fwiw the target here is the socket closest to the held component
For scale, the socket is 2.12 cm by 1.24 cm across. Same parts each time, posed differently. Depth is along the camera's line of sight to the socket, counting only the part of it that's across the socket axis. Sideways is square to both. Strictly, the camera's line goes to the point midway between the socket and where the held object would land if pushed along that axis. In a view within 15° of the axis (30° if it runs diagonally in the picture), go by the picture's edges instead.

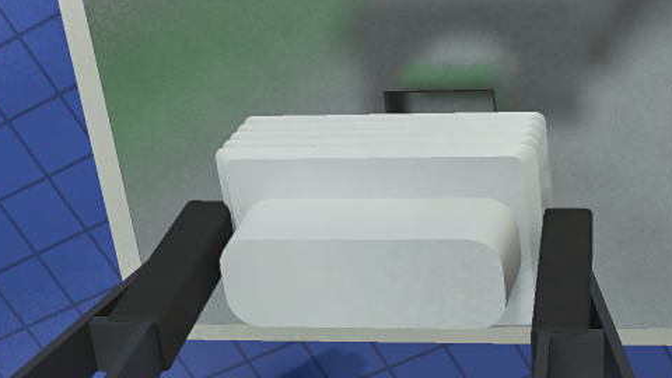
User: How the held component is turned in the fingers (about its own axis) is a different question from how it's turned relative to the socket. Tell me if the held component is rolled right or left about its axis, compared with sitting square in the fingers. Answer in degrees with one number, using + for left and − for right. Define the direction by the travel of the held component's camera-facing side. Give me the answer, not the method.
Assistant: 4
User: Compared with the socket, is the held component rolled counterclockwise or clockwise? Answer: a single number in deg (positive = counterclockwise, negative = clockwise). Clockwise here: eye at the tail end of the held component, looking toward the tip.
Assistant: 0
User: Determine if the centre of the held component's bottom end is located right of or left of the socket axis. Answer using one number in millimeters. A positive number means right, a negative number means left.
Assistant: -0.2
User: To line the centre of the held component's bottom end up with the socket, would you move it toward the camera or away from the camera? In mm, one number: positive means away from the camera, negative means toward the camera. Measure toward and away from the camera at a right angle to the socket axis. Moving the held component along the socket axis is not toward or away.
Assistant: -0.3
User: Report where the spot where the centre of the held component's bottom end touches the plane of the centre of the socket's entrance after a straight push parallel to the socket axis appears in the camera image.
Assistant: [440, 122]

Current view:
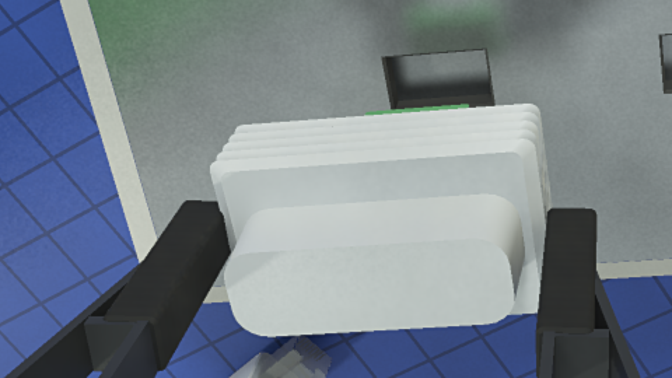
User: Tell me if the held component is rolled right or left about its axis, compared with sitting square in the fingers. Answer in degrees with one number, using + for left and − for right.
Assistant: 6
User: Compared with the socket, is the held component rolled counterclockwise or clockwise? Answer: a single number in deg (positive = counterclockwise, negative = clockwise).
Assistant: 0
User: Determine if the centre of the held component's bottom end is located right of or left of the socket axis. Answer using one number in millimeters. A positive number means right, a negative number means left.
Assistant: 0.2
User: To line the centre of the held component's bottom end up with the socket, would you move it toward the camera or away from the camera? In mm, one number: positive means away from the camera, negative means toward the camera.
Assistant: -0.4
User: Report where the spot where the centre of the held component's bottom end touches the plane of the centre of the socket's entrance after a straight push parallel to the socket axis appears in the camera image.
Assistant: [439, 83]

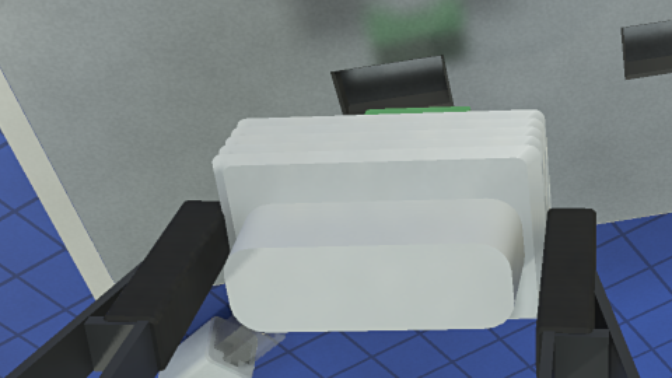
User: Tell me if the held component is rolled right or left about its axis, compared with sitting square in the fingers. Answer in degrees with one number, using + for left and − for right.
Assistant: 3
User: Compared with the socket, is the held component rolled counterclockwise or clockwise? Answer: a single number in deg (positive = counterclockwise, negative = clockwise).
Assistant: -3
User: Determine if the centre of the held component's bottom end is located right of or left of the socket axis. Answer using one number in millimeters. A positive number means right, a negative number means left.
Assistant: 5.7
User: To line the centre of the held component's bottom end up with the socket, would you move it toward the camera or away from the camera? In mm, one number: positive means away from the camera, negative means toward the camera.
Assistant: -0.4
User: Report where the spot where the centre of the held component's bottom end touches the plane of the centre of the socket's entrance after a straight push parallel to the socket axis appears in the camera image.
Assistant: [422, 90]

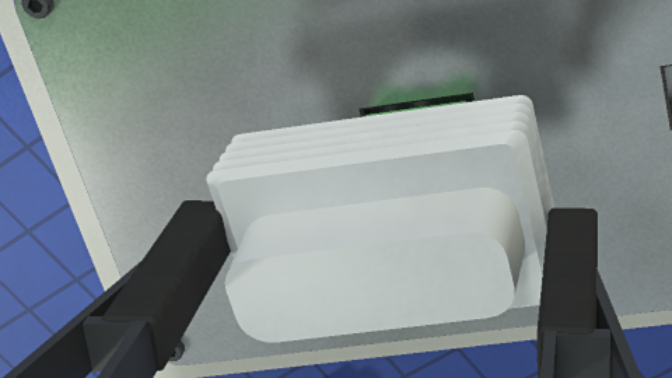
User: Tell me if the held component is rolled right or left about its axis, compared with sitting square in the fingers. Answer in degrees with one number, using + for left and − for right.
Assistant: 10
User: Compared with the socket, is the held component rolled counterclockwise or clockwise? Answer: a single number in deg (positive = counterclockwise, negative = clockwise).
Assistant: 0
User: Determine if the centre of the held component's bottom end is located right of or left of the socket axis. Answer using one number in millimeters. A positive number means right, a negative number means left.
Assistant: -0.1
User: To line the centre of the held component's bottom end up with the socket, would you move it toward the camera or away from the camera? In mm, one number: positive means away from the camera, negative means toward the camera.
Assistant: 0.2
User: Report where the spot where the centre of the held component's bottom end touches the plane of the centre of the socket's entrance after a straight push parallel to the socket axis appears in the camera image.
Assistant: [423, 130]

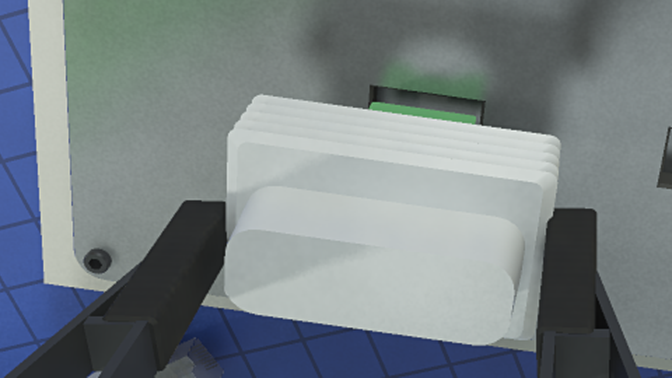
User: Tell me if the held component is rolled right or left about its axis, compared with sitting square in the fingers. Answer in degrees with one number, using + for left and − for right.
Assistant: -8
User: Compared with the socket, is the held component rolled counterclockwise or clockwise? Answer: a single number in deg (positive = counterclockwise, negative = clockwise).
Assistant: 0
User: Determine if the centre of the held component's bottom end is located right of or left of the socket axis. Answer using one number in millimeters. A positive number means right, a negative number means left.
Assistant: 0.2
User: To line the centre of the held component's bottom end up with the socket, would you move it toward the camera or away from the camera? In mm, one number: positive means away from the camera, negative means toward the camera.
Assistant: -0.3
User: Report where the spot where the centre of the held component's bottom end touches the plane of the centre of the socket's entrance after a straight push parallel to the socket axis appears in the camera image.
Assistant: [425, 125]

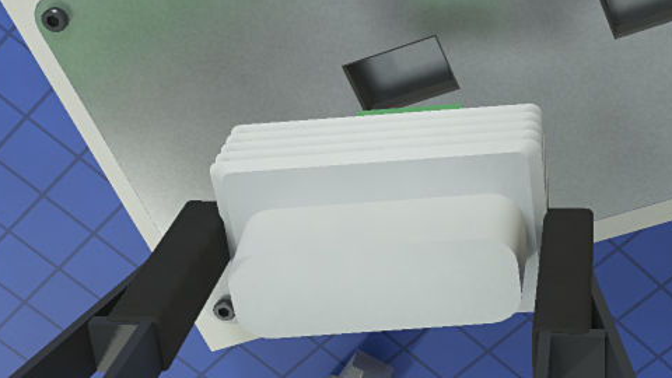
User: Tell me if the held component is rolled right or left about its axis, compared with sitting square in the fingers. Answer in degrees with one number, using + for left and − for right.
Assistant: 4
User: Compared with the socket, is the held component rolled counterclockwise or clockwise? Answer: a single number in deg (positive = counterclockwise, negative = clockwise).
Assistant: -16
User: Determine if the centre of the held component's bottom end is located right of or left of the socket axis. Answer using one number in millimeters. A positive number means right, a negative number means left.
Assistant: 6.6
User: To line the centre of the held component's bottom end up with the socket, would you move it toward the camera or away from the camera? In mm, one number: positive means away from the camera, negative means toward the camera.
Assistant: 4.6
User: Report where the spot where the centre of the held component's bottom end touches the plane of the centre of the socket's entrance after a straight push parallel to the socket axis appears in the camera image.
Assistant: [436, 70]

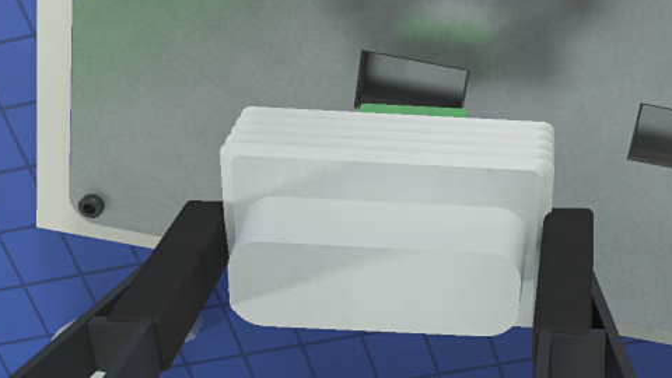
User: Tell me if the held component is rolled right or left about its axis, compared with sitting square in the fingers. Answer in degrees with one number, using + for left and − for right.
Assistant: -4
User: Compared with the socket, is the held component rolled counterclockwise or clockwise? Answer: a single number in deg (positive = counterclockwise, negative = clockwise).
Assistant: 7
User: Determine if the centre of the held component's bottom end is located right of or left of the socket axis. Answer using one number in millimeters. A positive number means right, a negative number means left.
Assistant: 3.5
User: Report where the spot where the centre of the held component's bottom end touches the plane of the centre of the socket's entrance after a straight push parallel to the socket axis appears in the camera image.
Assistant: [427, 92]

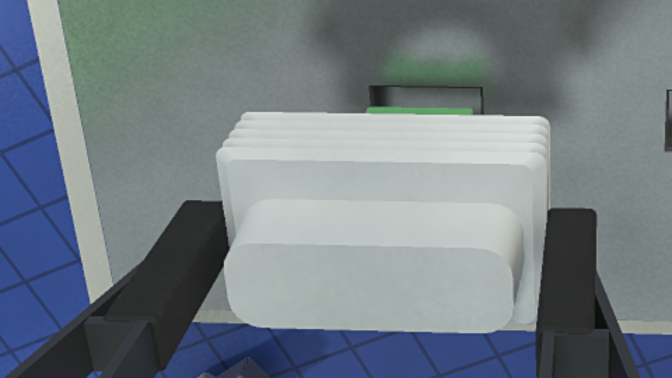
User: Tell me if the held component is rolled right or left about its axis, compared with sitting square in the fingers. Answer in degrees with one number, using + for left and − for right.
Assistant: 0
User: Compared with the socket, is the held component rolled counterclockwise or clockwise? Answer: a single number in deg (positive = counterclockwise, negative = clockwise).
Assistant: 0
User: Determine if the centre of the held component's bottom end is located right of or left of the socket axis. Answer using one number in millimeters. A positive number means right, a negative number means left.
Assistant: 0.0
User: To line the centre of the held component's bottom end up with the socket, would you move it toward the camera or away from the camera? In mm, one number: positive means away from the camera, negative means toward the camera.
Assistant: 0.0
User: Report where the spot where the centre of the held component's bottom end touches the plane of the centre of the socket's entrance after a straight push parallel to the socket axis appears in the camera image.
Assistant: [427, 117]
